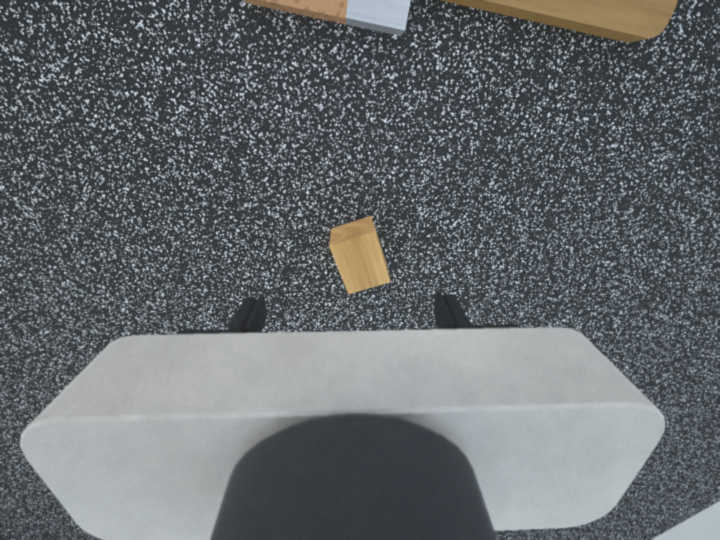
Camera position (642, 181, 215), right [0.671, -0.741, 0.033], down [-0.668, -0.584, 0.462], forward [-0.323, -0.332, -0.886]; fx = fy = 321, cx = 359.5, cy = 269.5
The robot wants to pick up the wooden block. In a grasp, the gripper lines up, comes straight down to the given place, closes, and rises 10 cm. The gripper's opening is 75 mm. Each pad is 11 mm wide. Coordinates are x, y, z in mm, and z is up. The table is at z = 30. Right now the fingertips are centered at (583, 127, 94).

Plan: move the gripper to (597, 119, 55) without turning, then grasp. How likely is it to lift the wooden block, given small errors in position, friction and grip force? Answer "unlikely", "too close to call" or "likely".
too close to call
